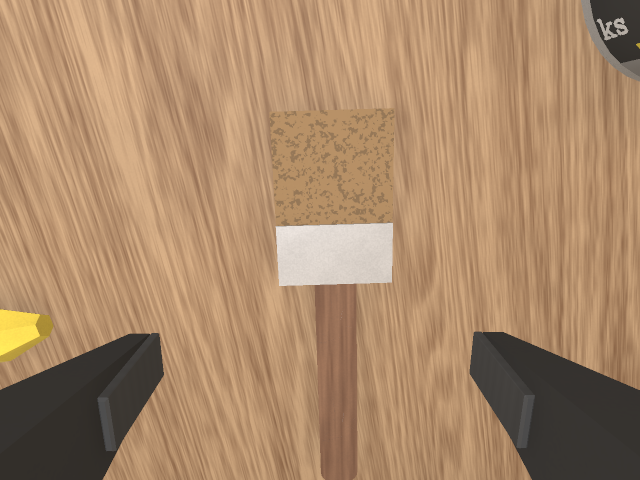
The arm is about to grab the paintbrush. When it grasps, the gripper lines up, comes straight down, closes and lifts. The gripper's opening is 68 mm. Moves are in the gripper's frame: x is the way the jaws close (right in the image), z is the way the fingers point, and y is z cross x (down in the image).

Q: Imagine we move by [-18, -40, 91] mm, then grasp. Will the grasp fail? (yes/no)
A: yes

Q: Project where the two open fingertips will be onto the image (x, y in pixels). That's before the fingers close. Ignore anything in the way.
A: [190, 151] and [355, 150]

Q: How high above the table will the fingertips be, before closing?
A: 4 mm

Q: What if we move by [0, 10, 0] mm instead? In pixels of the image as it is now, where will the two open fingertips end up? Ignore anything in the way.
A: [167, 394] and [466, 392]
